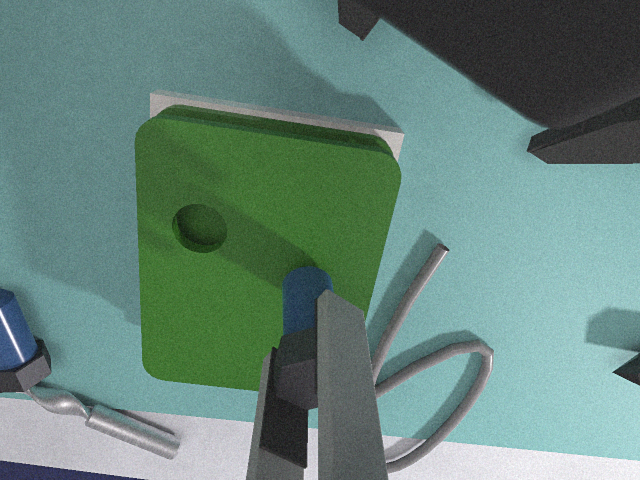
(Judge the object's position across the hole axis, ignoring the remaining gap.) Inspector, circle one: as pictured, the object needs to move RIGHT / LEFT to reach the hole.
Left
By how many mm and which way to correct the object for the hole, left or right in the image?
40.9 mm left
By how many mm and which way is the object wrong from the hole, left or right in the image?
40.9 mm right
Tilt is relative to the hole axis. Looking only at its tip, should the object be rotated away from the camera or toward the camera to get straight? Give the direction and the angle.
Away from the camera, 7°
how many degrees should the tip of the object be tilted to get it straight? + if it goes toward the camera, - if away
-7°
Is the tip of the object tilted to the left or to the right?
The tip is tilted to the left.
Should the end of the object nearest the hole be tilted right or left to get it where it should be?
right
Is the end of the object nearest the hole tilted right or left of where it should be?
left
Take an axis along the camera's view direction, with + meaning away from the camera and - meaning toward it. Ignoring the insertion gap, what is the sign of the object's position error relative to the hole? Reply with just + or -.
+
